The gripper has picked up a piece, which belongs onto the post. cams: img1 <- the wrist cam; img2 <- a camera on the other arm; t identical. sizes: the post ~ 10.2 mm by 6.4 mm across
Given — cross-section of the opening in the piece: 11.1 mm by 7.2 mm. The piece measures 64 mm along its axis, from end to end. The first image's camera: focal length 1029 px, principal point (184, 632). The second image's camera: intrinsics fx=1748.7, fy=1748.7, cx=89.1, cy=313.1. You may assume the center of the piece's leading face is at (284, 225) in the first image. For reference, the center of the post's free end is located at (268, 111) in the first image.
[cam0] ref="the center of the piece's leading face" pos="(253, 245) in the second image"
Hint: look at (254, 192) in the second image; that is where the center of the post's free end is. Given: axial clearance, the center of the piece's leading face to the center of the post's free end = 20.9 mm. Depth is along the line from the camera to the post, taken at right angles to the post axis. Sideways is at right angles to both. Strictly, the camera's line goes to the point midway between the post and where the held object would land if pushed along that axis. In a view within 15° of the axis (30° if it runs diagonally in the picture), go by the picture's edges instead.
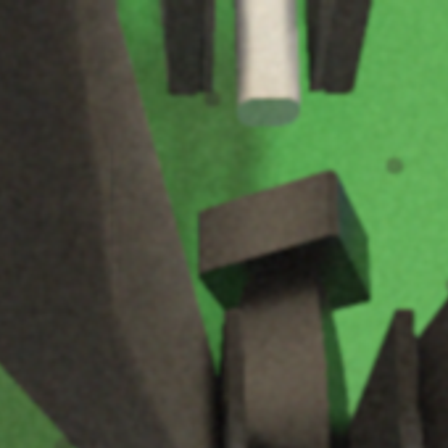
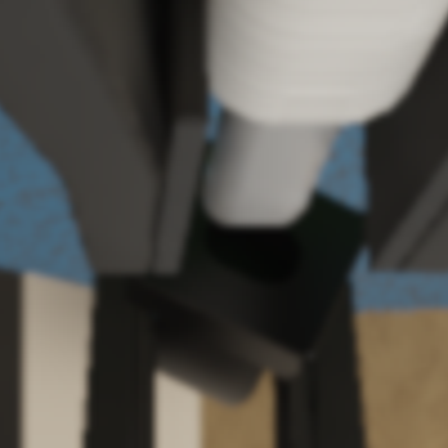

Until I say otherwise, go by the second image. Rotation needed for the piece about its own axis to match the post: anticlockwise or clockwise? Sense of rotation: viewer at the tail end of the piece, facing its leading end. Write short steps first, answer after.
Across its leading end, its midline runs from (161, 202) to (345, 289)
Matched to the post, that would run from (151, 245) to (354, 246)
So it's rolled about 26° anticlockwise
So: Clockwise
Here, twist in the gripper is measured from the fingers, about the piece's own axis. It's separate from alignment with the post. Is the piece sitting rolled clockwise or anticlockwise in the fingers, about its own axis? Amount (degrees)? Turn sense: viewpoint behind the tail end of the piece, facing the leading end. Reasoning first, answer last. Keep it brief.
Across its leading end, its midline runs from (161, 202) to (345, 289)
Square in the fingers, that would run from (151, 245) to (354, 246)
So it's rolled about 26° anticlockwise
So: Anticlockwise, 26 degrees
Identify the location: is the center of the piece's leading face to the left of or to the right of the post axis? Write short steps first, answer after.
Leading end at (253, 245), post at (254, 192)
Gap along the axis ≈ 20.9 mm
Pushed straight on, it lands at (272, 193)
Its miss has a component of 17.6 px to the right
Scale that way ≈ 10.32 px/mm
Offset = 17.6 / 10.32 = 1.7 mm
So: Right
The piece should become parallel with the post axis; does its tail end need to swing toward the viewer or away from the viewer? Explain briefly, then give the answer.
Leading end at (253, 245)
50 mm back along its center line: (211, 346)
If it were straight, that would be at (219, 334)
The difference has a component of 14.3 px toward the viewer
At about 7.17 px/mm, that's 14.3 / 7.17 = 2.0 mm
Its tail end leans asin(2.0 / 50) = 2° that way, so its leading end points away from the viewer
So: Away
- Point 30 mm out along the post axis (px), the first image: (275, 278)
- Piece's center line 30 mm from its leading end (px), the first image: (287, 399)
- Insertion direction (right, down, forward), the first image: [-0.01, -0.97, 0.24]
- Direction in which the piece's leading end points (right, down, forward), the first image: [0.01, -0.96, 0.28]
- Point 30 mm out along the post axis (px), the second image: (230, 263)
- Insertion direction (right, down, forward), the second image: [0.00, -0.20, -0.98]
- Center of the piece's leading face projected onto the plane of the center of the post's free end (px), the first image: (279, 111)
